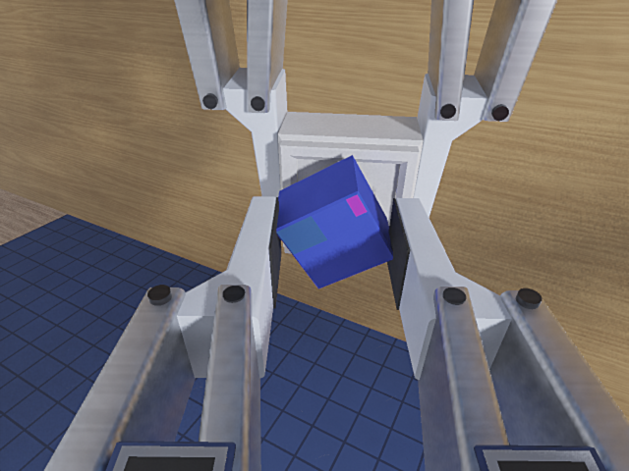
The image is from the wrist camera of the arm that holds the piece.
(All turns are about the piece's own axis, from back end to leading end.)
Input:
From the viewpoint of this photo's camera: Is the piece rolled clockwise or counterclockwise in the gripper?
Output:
Counterclockwise
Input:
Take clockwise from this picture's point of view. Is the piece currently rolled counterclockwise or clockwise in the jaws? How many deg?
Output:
30° counterclockwise
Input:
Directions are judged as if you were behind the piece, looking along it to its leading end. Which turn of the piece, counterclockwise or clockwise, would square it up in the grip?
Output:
Clockwise
